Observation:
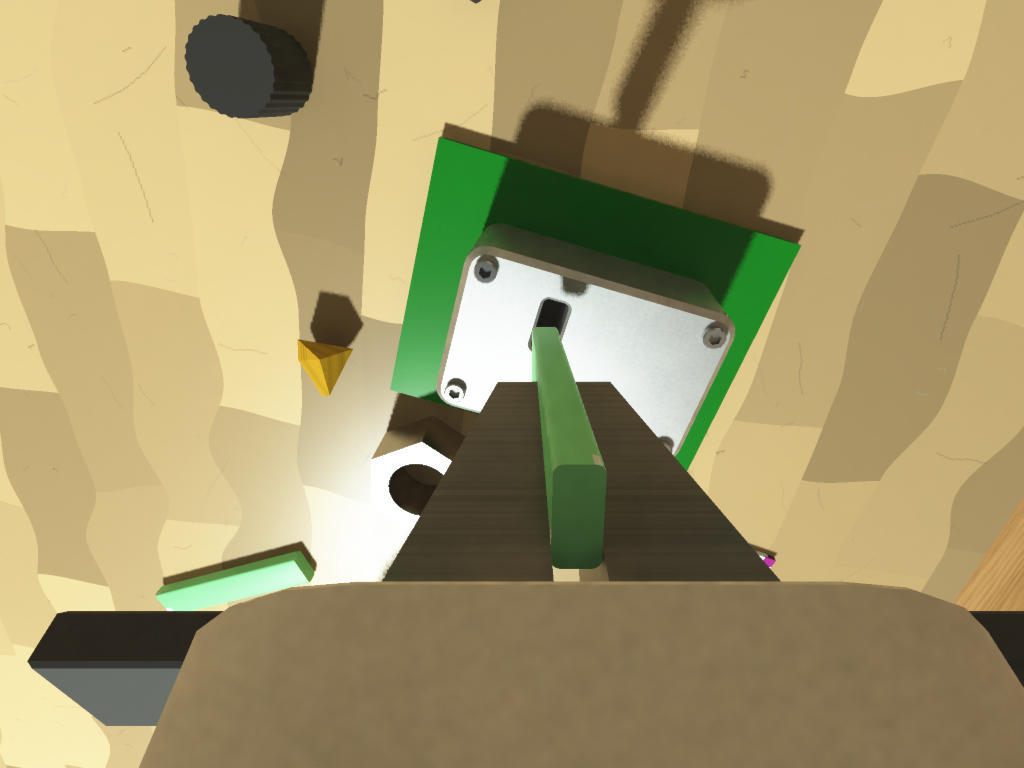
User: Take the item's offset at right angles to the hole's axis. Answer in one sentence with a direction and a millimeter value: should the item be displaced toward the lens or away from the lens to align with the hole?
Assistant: It should be displaced 0.7 mm toward the lens.

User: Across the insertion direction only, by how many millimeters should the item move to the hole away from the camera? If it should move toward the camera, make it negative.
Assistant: -0.7 mm

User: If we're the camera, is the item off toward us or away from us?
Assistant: away from us

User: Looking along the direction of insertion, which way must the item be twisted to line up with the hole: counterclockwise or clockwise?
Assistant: clockwise

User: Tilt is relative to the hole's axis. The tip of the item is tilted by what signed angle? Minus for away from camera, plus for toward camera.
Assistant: -8.7°

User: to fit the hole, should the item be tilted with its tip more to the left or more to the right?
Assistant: right

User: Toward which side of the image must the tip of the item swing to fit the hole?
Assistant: Right

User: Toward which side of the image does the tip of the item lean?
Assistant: Left
